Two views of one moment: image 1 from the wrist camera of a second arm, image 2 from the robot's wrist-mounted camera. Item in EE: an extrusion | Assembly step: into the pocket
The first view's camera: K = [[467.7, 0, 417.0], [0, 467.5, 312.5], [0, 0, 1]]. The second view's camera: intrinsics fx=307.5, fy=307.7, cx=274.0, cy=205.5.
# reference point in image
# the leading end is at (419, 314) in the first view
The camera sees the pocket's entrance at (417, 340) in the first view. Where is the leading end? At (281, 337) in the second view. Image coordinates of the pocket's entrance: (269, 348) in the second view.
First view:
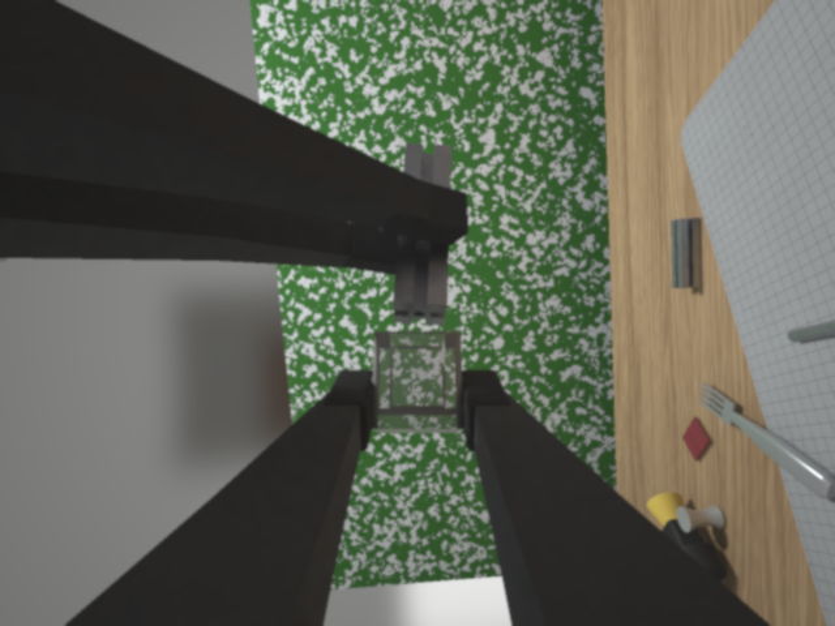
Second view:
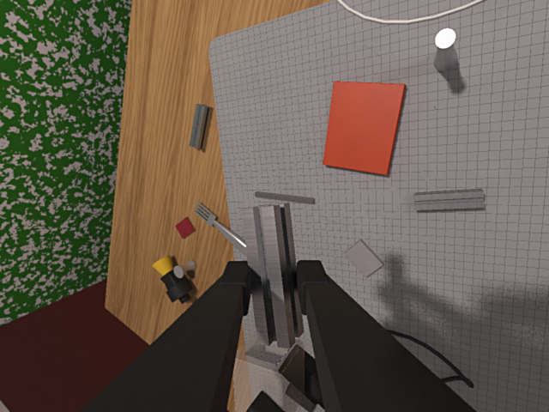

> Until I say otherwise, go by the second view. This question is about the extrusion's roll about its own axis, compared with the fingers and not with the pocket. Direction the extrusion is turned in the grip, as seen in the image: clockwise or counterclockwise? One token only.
clockwise
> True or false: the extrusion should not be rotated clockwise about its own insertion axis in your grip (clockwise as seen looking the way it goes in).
True
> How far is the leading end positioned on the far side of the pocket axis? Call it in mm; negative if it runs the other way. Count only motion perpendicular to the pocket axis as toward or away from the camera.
-2.4
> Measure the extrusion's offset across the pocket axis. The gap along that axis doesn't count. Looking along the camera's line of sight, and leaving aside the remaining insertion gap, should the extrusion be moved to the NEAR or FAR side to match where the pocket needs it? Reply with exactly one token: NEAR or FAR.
FAR
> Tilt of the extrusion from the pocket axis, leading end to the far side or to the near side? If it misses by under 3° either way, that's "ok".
Near side
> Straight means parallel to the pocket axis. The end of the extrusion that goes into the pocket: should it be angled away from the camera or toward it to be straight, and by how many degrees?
Away from the camera, 5.9°
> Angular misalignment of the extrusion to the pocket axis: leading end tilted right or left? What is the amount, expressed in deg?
Right, 4.6°
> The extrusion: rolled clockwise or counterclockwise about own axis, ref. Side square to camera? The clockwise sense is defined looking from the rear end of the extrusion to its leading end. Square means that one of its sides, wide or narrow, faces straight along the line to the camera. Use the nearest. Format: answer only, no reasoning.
Clockwise
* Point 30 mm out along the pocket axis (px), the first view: (417, 248)
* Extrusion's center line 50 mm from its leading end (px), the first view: (426, 177)
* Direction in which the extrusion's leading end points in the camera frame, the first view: [-0.05, 0.91, -0.40]
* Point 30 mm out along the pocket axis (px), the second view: (266, 283)
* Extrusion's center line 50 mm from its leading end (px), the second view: (267, 222)
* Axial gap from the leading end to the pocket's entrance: 6.4 mm
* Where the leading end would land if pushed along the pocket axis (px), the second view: (281, 351)
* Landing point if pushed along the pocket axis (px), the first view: (419, 335)
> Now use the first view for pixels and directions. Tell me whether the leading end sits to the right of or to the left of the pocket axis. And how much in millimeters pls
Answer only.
Right, 0.6 mm
